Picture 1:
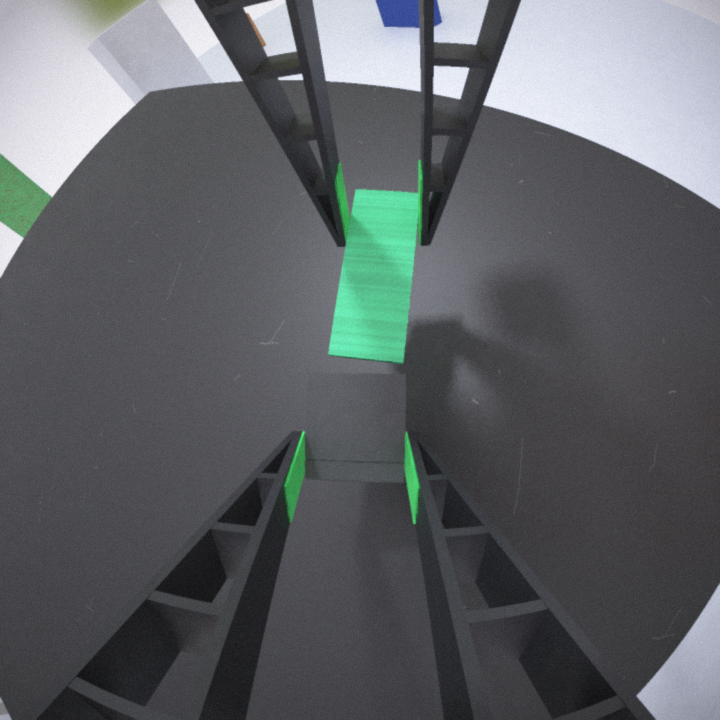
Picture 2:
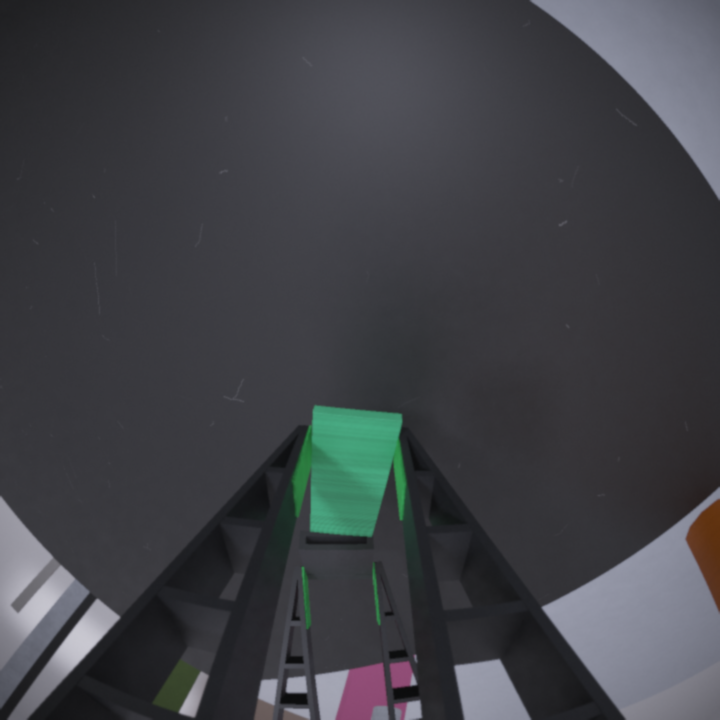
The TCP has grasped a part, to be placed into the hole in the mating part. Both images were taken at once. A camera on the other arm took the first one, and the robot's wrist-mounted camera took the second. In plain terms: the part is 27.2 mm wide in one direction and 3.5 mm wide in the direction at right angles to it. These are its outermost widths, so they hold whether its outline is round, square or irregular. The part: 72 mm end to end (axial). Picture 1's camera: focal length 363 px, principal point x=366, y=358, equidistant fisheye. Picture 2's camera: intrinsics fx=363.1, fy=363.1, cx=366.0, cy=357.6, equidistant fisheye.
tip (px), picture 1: x=365, y=359
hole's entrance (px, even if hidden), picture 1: x=357, y=375
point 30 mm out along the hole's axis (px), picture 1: x=359, y=295
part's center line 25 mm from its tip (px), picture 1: x=374, y=294
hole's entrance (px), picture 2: x=336, y=540
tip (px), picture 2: x=341, y=531
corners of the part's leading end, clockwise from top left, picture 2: x=311, y=524, x=371, y=530, x=371, y=536, x=310, y=531
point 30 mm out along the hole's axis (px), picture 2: x=332, y=505
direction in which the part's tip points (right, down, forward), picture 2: [-0.12, 0.83, 0.54]
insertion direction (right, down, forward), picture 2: [-0.01, 0.84, 0.54]
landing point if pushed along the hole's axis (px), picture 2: x=341, y=537
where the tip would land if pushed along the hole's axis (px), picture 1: x=365, y=375
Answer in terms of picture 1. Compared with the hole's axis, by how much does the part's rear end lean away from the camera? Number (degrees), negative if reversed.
-1
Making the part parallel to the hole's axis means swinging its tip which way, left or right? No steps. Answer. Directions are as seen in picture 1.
right
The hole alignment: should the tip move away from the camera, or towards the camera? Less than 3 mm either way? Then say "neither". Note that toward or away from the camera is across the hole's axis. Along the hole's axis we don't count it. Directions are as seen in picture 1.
neither
